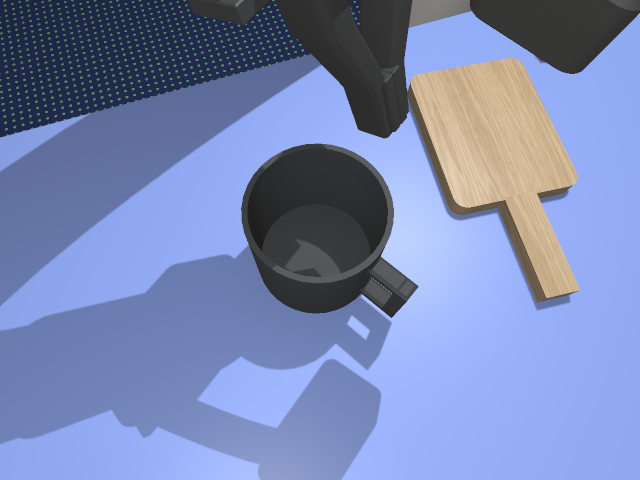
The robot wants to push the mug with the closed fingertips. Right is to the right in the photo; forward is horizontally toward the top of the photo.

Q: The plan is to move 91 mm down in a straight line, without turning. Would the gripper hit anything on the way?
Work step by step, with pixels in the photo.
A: Path of the gripper's tip: (383, 119) to (362, 200)
Height above the table: 134 mm to 44 mm
After 48 mm, a finger hits the mug at (358, 161).
Answer: Yes.
